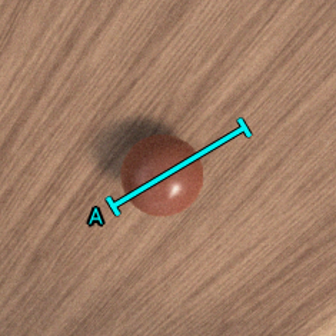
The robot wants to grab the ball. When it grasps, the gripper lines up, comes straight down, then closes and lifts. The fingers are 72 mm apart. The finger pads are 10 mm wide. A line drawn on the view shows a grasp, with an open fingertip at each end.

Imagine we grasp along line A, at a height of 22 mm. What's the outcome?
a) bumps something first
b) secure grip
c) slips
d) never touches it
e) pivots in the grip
b
